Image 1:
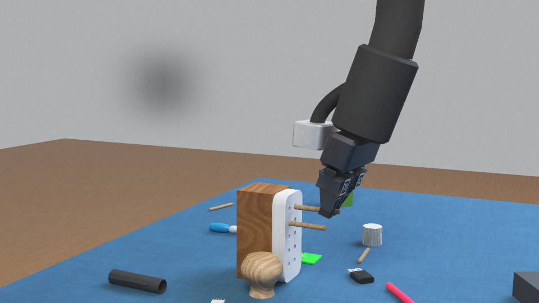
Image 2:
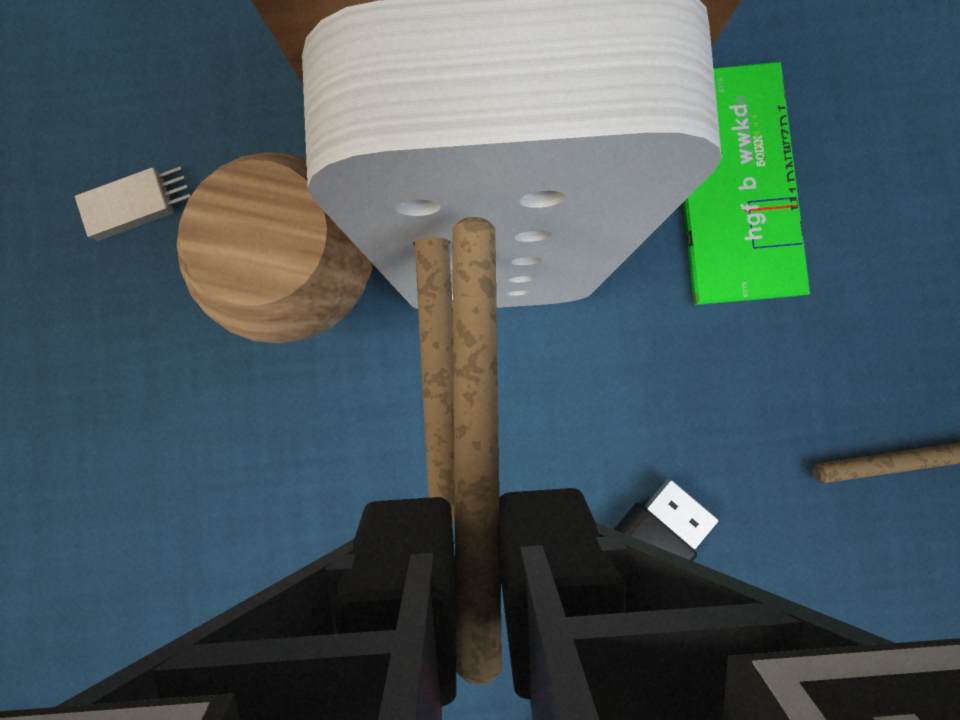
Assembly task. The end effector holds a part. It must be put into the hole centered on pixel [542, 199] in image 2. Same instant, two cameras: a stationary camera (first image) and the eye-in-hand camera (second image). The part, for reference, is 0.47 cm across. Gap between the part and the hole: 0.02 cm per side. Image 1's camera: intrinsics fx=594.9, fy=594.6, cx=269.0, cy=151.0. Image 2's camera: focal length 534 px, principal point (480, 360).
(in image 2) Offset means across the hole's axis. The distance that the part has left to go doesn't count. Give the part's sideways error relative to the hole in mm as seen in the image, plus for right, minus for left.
-8 mm

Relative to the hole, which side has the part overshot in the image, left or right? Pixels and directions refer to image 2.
Left

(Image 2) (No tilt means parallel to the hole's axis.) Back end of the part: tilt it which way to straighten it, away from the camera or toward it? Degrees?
Away from the camera, 2°

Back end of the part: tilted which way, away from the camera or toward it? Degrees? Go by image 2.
Toward the camera, 2°

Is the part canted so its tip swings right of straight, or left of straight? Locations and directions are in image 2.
Right

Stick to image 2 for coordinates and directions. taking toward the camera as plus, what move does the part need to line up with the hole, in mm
-2 mm

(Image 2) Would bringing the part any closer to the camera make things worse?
Yes

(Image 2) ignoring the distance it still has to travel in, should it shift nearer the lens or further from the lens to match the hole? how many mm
further from the lens, 2 mm
